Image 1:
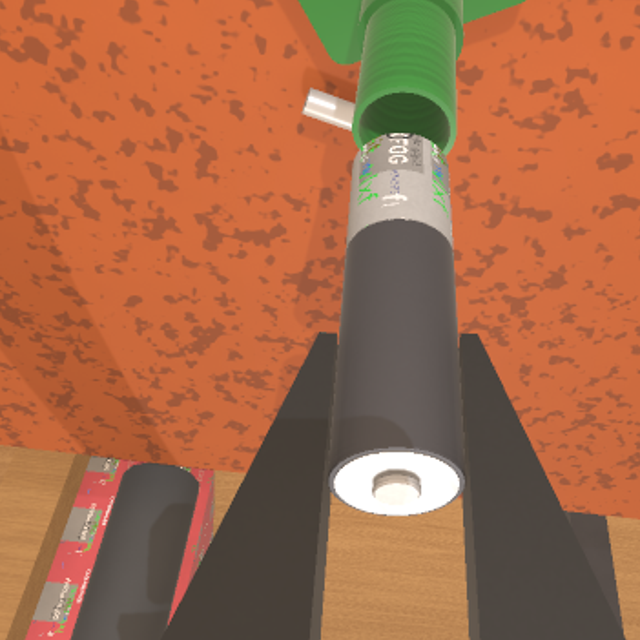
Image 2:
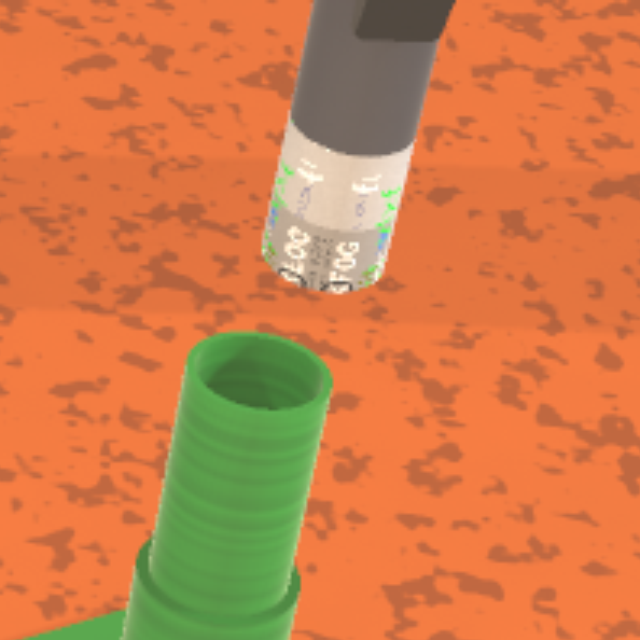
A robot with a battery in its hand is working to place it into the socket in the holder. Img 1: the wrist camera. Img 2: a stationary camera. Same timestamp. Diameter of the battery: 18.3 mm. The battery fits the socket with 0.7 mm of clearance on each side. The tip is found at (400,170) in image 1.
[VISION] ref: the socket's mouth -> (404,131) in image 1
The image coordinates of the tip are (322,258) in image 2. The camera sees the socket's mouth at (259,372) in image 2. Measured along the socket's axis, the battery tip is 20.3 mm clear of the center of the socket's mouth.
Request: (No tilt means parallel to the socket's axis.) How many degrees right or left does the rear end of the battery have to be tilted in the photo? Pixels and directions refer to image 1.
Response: 2.0° left.
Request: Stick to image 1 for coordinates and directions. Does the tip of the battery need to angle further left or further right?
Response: Further right
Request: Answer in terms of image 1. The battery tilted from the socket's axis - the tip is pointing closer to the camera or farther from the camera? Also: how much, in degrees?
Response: Farther, 0.1 degrees
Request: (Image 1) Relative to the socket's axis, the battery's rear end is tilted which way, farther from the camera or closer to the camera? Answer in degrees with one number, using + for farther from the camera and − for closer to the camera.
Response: -0.1
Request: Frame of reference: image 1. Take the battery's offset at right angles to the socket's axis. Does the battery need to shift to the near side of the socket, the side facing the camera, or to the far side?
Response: far
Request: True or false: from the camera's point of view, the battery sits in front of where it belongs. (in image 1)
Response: True
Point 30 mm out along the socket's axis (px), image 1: (397,227)
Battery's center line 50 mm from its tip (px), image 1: (398,389)
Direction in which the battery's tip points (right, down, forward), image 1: [-0.01, -0.69, 0.72]
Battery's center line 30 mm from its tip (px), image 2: (362,81)
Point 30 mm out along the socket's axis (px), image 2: (294,200)
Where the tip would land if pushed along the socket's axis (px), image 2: (297,373)
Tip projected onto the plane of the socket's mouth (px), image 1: (404,108)
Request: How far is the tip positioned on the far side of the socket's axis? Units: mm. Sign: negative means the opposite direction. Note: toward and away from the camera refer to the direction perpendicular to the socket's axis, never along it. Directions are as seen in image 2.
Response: 2
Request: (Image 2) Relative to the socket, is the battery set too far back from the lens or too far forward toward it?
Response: Too far back from the lens, 2 mm.
